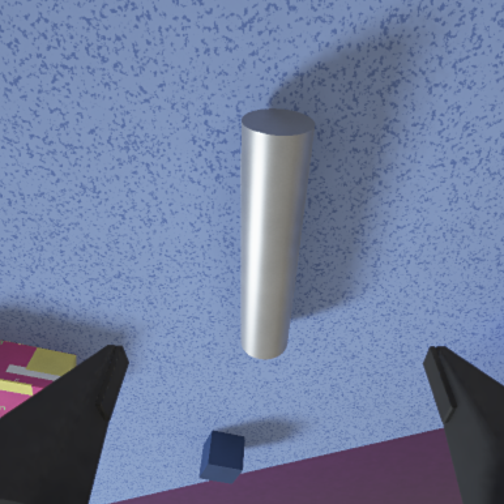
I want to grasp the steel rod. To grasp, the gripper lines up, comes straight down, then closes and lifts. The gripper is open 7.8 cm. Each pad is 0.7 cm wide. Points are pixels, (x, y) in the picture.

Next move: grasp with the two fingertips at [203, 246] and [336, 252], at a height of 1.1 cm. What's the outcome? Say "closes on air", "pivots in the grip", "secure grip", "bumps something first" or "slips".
secure grip
